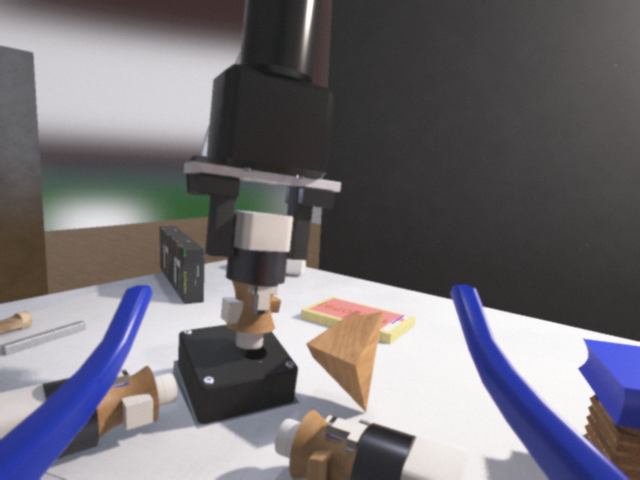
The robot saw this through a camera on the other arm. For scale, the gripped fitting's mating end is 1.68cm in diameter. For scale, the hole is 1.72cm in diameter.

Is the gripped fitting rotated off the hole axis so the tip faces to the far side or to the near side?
Near side
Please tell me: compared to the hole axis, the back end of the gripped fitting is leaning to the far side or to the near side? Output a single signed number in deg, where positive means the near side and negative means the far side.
-15
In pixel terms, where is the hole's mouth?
[254, 352]
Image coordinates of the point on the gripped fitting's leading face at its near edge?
[248, 349]
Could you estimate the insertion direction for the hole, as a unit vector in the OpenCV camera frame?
[-0.13, 0.94, 0.32]
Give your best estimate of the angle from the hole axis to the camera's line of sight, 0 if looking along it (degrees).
56°
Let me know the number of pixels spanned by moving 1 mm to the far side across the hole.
0.9
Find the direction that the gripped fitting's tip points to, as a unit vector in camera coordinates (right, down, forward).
[-0.11, 0.99, 0.07]
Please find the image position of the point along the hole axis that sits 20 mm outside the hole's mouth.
[256, 325]
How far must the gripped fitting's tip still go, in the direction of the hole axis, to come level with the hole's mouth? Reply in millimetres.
6.5 mm
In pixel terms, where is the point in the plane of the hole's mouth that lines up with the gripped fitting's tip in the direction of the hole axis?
[248, 353]
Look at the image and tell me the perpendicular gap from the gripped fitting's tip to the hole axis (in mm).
4.1 mm
